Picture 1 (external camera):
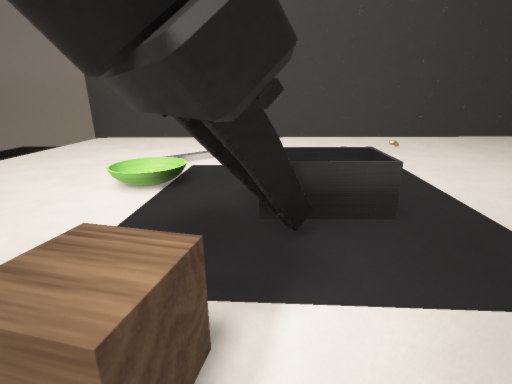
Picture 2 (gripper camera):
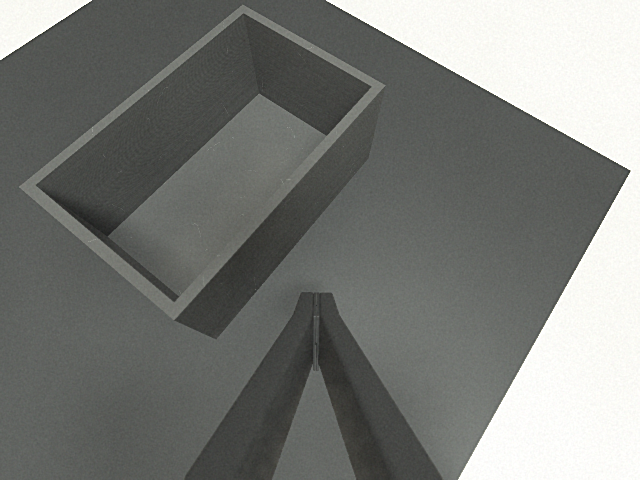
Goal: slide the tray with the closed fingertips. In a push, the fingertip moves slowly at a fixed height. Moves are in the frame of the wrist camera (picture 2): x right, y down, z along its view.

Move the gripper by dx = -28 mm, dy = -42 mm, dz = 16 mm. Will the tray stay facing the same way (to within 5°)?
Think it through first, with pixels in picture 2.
The push goes from (316, 317) to (254, 218).
In picture 2, it goes mostly up.
The center of mass is at (232, 176). Projected to the push's height, it's at (234, 182).
The push's line passes through the center of mass.
Pushing up, through the center of mass, slides it with almost no turn.
Answer: Yes

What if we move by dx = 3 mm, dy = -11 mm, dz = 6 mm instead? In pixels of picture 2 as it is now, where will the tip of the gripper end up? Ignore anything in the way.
(324, 287)

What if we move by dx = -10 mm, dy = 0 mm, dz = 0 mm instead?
(291, 317)
